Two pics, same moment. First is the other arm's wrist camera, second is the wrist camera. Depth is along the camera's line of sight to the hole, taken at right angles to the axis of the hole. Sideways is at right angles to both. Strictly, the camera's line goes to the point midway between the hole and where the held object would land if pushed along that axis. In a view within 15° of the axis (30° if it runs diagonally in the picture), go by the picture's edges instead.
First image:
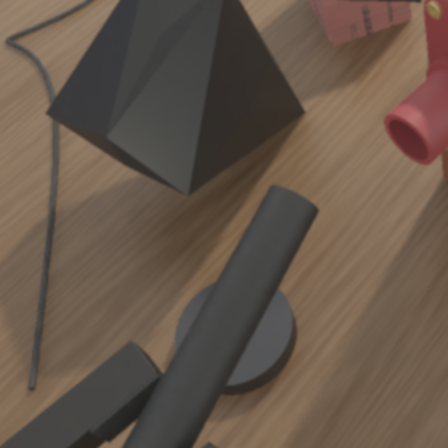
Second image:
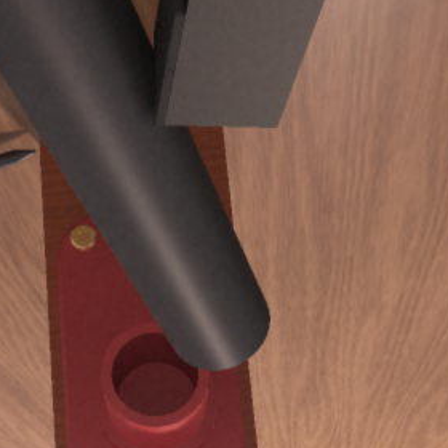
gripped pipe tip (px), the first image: (294, 199)
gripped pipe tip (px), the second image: (218, 323)
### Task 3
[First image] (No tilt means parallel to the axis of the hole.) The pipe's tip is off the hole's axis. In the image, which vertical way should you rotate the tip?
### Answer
Down
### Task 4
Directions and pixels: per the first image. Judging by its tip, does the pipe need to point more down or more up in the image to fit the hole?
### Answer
down
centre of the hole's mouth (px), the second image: (154, 373)
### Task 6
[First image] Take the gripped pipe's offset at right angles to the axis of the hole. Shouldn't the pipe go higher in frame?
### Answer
No
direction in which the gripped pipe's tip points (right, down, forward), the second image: [0.37, 0.46, 0.81]
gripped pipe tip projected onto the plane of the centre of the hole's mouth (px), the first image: (382, 118)
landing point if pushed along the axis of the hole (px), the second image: (212, 383)
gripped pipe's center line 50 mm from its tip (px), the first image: (189, 389)
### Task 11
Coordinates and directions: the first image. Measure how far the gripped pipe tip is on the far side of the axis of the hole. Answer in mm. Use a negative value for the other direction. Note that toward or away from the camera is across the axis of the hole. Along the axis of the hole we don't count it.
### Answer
3
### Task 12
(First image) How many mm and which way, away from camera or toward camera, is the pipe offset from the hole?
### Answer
3 mm away from the camera.
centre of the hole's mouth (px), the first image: (408, 140)
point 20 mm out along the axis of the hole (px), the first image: (356, 189)
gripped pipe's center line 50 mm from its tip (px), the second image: (98, 98)
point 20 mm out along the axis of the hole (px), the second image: (152, 338)
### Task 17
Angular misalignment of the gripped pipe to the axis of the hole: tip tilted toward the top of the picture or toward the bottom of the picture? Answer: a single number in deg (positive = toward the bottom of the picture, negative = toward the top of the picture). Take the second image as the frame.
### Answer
10
